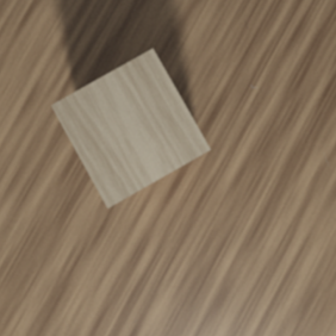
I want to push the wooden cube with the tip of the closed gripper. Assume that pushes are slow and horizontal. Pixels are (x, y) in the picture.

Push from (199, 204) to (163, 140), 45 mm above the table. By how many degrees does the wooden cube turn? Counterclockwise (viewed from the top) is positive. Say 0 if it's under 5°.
20

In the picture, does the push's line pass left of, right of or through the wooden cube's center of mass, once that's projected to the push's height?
Right of it

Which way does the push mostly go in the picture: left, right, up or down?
up
